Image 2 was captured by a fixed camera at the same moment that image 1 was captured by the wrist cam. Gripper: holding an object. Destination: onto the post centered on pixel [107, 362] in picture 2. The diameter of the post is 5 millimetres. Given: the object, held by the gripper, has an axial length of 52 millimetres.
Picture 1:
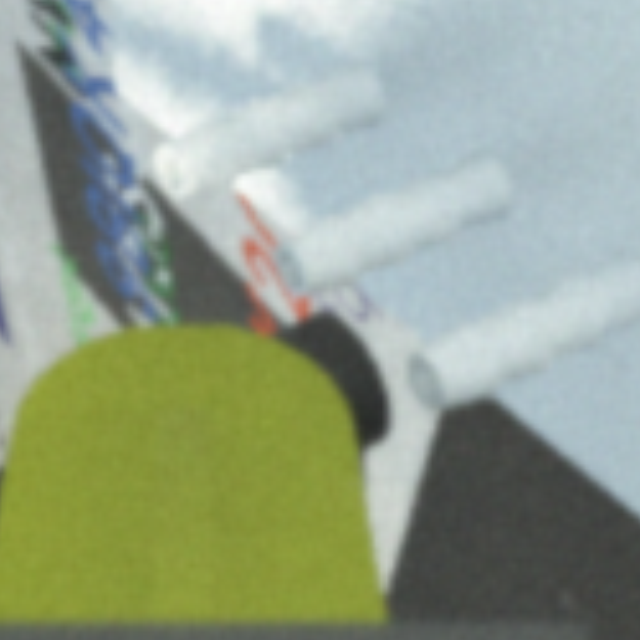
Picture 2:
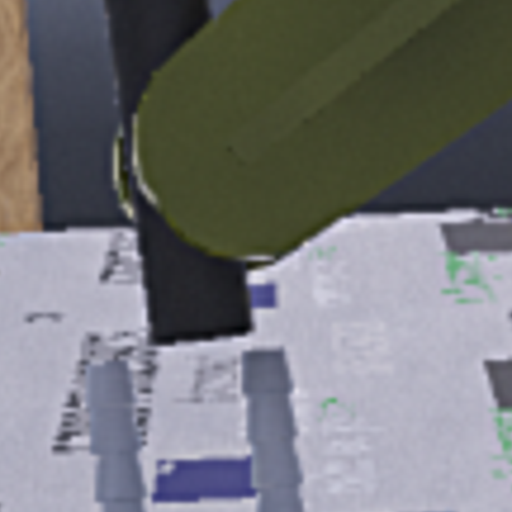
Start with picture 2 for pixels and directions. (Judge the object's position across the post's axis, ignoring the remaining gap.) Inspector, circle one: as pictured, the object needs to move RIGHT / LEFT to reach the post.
Left
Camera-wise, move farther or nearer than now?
Farther
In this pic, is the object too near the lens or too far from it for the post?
Too near
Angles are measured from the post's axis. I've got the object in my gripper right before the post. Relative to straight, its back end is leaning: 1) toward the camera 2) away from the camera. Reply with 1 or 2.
1
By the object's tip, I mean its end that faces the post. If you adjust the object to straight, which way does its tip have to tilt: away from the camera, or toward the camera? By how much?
Toward the camera, 6 degrees
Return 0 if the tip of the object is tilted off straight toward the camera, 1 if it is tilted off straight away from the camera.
1
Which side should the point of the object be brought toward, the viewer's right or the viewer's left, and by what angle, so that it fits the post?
The viewer's left, 2°
